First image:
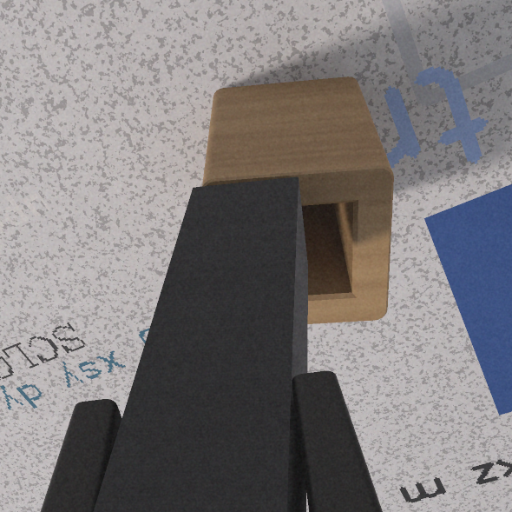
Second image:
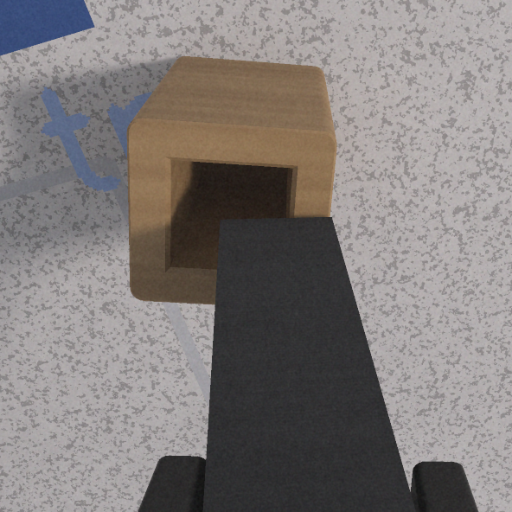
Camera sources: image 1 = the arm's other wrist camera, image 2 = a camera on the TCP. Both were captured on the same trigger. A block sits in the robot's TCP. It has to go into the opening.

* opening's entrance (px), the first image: (299, 255)
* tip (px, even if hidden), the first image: (252, 226)
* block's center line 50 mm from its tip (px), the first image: (225, 417)
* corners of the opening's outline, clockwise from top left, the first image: (242, 212), (353, 204), (352, 294), (250, 301)
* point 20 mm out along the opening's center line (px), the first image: (306, 317)
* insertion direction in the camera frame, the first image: [0.04, -0.58, 0.81]
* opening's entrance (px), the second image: (229, 220)
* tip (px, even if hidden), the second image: (276, 264)
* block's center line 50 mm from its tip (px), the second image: (298, 486)
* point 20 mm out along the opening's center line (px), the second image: (218, 279)
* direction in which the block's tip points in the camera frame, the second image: [-0.11, -0.38, 0.92]
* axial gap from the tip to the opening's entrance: 1 mm
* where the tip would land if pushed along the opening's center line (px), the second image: (276, 262)
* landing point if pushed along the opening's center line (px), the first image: (252, 224)
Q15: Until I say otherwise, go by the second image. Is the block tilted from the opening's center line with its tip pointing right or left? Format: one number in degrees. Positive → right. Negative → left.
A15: -4
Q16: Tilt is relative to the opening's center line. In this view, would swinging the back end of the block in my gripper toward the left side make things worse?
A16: No
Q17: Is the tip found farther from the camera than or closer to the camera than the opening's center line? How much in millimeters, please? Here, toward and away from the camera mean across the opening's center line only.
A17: farther, 7 mm
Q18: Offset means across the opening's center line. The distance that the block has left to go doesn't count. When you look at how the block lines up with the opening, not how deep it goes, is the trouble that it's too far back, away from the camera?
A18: Yes
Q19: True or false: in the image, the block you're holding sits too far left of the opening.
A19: False
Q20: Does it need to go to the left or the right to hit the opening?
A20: left
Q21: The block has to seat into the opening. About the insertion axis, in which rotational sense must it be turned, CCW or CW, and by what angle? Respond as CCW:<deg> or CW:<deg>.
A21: CW:3
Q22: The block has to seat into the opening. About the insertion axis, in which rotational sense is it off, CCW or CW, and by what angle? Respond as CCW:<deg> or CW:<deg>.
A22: CCW:3
